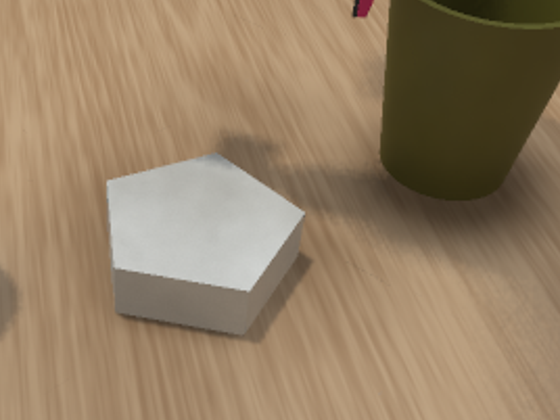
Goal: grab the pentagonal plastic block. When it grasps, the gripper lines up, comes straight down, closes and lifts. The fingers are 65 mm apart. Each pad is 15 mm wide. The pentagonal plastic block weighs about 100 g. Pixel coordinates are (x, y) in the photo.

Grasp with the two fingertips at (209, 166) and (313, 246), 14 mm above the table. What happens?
It's held firmly, and lifts cleanly.
